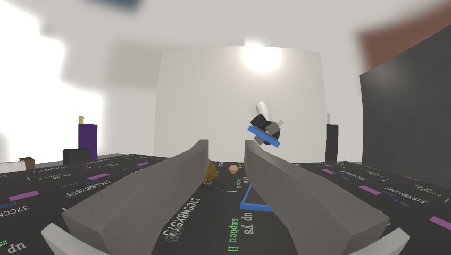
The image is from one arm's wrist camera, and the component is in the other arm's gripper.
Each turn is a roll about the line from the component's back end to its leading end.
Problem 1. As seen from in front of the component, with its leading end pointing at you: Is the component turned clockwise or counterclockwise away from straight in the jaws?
counterclockwise

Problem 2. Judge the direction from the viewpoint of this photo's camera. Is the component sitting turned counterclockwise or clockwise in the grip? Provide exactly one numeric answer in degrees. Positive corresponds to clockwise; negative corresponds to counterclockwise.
-22
